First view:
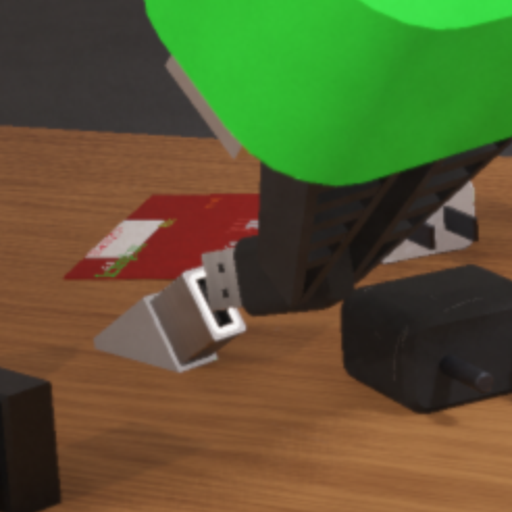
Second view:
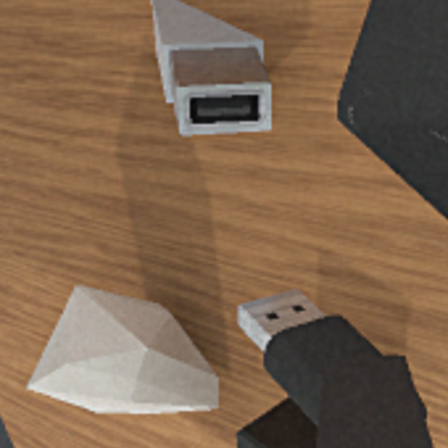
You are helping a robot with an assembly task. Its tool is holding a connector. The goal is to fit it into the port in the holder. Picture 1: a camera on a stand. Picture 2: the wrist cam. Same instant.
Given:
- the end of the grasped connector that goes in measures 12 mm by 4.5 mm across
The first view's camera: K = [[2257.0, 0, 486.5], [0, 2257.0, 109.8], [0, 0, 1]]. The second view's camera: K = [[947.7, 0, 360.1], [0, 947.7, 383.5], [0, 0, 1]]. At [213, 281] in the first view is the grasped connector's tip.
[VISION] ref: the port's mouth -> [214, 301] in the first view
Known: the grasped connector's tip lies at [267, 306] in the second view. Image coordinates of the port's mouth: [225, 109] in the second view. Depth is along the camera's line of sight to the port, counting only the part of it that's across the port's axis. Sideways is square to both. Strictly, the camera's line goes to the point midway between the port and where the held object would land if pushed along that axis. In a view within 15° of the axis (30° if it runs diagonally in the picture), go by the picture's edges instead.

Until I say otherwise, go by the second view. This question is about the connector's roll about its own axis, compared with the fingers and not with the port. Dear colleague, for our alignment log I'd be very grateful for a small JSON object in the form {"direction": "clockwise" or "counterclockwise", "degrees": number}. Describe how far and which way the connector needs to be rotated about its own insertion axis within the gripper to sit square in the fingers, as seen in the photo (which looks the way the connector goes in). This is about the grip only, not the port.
{"direction": "counterclockwise", "degrees": 5}
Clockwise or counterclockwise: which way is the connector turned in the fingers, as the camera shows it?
clockwise
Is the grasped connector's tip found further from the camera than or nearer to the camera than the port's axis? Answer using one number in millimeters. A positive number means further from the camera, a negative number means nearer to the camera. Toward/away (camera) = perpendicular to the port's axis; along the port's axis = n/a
22
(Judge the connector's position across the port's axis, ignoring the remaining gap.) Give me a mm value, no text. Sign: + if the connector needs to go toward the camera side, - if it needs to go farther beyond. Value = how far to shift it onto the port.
22
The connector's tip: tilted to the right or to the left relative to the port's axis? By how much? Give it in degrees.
Left, 21 deg
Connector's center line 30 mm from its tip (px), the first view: [312, 269]
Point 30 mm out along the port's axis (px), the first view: [285, 245]
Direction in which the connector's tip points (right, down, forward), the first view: [-0.74, 0.13, 0.66]
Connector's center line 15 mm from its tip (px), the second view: [313, 352]
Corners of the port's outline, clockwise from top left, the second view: [189, 97], [260, 93], [260, 120], [190, 124]
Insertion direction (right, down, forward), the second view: [-0.24, -0.68, 0.70]
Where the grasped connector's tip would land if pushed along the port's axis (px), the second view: [242, 212]
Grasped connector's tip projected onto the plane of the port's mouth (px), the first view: [142, 337]
